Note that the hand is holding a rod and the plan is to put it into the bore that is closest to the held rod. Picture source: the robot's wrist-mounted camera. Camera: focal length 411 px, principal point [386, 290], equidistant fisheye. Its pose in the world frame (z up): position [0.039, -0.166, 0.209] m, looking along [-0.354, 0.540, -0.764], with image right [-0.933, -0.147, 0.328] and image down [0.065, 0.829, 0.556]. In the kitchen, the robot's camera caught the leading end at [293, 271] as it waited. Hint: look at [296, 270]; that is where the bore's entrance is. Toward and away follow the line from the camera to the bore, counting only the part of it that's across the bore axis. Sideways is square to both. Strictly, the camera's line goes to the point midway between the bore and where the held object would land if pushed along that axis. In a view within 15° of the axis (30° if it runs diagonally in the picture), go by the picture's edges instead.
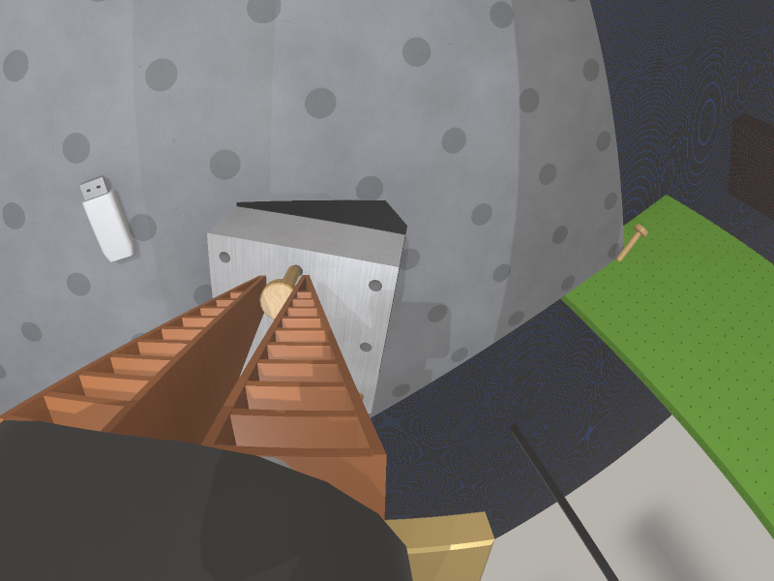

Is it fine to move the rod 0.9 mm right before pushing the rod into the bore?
Not yet. Tilt the rod's tail end 17° farther from the camera, pivoting on its leading end. Then make that move, and push it straight in.

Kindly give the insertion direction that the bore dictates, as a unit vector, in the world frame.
[-0.44, 0.00, -0.90]

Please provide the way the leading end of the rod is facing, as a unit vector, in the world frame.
[-0.28, 0.26, -0.93]

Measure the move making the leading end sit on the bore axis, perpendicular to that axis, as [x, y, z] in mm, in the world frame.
[-0.6, 0.5, 0.3]

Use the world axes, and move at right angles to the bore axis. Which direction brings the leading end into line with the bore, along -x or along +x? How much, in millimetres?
0.6 mm -x

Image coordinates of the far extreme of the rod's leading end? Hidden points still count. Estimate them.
[290, 276]

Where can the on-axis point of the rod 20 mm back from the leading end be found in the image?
[287, 285]

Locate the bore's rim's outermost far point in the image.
[293, 275]

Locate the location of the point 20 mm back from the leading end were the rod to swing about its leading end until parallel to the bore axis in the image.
[278, 296]

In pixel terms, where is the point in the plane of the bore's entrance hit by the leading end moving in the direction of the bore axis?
[295, 269]
